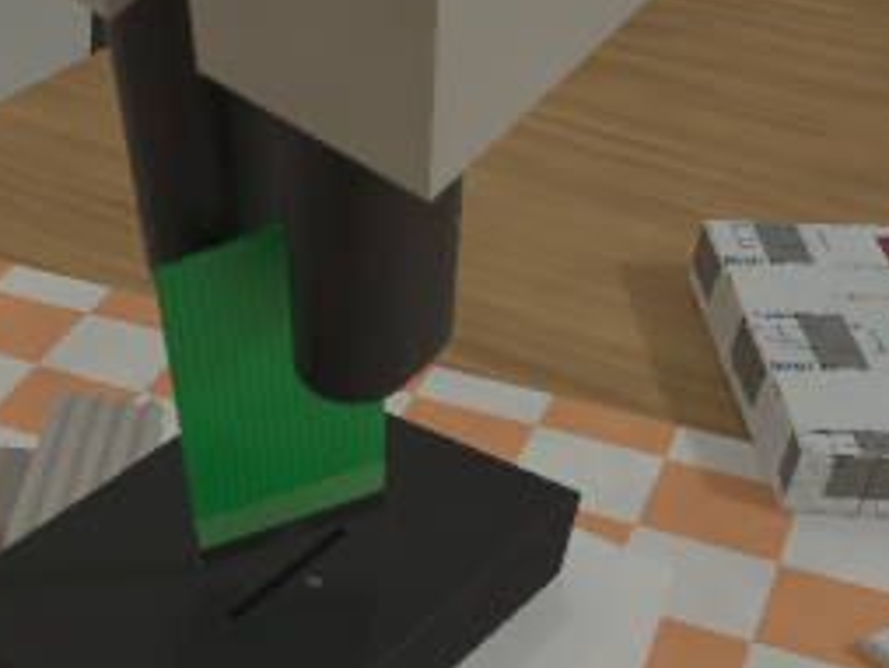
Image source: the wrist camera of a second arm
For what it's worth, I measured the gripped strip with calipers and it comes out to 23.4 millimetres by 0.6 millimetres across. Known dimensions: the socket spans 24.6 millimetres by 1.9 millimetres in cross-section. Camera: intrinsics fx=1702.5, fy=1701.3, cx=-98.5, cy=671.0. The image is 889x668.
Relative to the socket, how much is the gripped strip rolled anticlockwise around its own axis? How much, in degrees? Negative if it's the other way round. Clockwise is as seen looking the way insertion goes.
-35
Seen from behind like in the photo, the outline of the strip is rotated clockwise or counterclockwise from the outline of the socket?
clockwise
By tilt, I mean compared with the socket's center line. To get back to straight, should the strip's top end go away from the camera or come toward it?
Away
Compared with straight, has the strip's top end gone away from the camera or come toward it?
Toward
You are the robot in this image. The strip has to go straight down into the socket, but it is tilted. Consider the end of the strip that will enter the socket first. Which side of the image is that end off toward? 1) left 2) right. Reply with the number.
2
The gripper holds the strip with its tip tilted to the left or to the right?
The tip is tilted to the right.
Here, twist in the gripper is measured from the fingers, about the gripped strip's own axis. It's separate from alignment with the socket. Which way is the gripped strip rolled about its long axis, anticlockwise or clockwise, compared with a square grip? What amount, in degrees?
clockwise, 28°
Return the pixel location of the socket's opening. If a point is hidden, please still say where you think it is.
(287, 570)
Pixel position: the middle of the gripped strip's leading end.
(292, 534)
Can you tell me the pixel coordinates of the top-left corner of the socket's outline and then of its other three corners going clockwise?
(222, 612), (336, 525), (348, 531), (235, 619)
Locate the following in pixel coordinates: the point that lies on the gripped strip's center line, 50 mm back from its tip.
(271, 274)
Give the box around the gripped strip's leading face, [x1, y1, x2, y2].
[204, 503, 381, 565]
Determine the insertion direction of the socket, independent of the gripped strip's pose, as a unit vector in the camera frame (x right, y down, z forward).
[0.04, 0.75, 0.66]
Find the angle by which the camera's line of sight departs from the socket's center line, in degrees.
53°
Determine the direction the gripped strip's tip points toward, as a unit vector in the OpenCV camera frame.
[0.24, 0.45, 0.86]
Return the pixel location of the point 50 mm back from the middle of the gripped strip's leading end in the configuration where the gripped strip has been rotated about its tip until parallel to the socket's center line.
(346, 154)
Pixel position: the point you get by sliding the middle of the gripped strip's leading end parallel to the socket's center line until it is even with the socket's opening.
(287, 571)
